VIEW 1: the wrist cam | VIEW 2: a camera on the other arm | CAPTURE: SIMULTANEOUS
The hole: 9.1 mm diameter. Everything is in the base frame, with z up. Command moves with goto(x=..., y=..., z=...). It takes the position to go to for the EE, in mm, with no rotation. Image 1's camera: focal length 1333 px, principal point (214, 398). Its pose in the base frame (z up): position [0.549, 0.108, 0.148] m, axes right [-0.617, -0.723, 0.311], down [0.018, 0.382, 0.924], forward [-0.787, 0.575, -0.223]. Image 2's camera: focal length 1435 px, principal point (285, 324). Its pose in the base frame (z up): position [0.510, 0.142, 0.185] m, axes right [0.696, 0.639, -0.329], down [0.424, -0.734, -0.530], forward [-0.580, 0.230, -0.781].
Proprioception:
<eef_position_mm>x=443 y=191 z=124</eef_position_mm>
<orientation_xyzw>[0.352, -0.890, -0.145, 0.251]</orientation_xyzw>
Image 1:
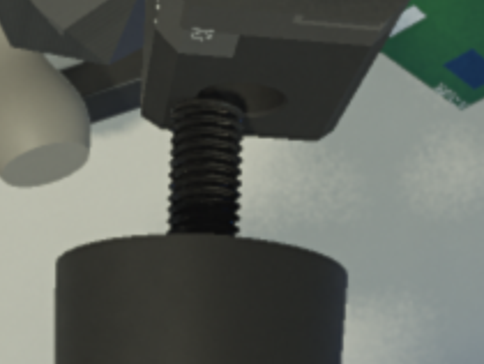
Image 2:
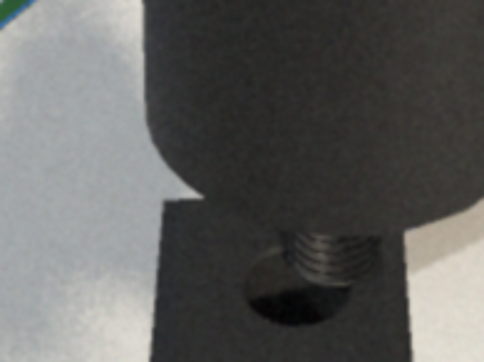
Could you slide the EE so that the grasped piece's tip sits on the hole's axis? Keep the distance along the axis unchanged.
goto(x=443, y=187, z=125)
